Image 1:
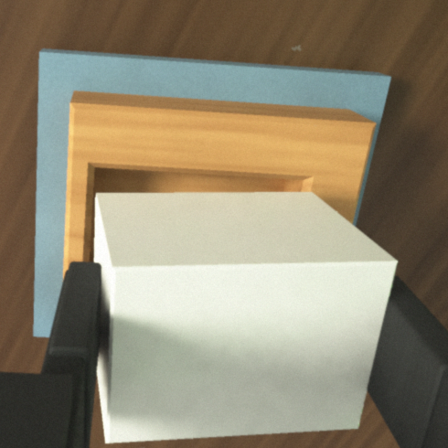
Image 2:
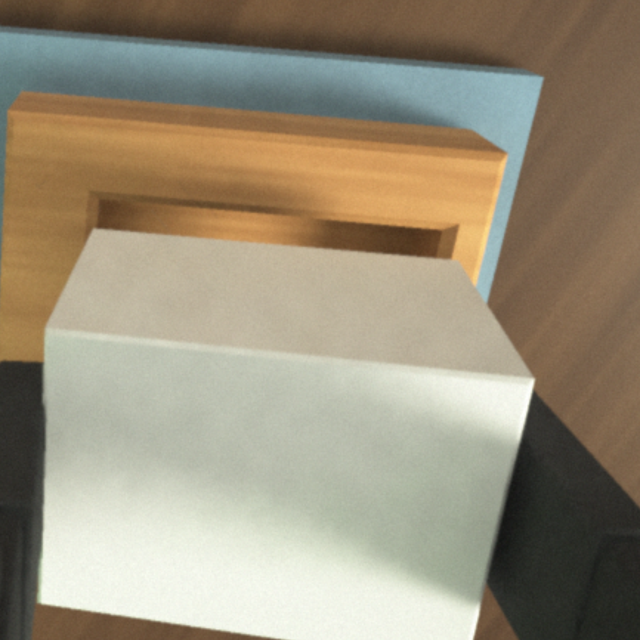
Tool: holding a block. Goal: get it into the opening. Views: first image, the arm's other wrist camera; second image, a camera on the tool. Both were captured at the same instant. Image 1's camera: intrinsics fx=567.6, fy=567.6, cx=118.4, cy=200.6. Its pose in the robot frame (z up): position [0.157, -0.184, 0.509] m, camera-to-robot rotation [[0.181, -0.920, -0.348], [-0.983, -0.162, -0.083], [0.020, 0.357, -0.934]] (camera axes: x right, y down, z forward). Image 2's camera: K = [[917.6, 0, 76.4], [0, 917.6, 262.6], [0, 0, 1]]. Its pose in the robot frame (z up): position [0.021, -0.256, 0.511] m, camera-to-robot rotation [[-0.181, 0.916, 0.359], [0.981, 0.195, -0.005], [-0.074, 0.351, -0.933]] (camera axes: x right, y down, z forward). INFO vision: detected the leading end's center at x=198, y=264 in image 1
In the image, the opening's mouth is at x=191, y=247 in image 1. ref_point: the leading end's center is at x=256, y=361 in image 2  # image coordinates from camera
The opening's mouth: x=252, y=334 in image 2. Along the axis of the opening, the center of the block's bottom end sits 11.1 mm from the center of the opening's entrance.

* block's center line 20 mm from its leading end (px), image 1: x=218, y=301

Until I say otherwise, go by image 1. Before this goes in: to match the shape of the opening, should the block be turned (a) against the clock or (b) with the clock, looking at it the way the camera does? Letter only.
b

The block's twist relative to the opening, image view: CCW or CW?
CCW
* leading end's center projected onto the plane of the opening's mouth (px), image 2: x=250, y=334

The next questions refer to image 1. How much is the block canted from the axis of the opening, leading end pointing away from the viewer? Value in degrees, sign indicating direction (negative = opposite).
-2
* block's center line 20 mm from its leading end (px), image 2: x=258, y=418

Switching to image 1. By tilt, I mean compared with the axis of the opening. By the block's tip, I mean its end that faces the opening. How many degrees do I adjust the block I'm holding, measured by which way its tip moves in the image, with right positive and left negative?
5°
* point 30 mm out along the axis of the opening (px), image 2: x=273, y=415
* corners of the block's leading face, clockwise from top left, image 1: x=98, y=194, x=308, y=193, x=286, y=325, x=94, y=331
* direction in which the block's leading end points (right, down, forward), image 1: [-0.11, -0.36, 0.93]
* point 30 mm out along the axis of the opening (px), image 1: x=208, y=299
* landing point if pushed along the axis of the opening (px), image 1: x=193, y=247
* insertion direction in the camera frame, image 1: [-0.02, -0.36, 0.93]

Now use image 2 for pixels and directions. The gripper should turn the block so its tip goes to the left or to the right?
So the tip goes to the left.

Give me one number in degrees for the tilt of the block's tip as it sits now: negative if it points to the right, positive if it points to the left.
-5°
